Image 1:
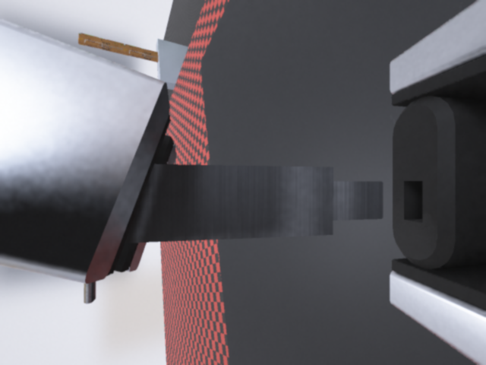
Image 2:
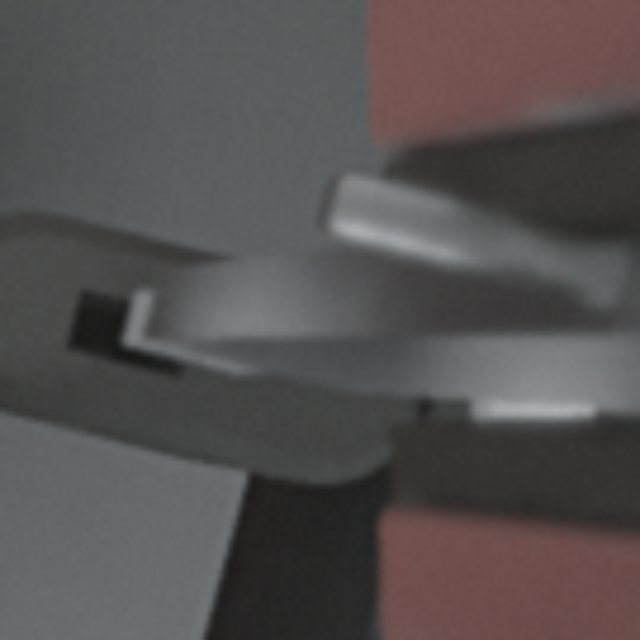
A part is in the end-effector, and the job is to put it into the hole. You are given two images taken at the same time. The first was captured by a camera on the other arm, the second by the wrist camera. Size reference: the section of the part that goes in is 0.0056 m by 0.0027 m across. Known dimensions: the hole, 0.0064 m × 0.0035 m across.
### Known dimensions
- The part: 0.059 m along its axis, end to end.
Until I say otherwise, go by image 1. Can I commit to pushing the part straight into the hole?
Yes. It's lined up and straight, so push it straight in.

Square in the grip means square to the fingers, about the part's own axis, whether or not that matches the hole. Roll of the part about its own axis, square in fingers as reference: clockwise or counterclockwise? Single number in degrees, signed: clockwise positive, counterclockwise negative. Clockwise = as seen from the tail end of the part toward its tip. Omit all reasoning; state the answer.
15
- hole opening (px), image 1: (413, 201)
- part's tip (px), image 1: (376, 199)
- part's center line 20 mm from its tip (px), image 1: (251, 201)
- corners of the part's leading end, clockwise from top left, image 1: (371, 181), (383, 181), (383, 219), (370, 216)
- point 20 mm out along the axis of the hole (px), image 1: (295, 203)
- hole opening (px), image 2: (130, 333)
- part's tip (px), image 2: (182, 331)
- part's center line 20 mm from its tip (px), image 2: (385, 328)
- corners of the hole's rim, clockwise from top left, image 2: (81, 287), (196, 317), (180, 379), (65, 349)
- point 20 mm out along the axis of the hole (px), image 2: (297, 331)
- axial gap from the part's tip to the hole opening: 6.5 mm
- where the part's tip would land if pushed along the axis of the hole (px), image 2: (137, 332)
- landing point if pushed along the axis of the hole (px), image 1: (412, 199)
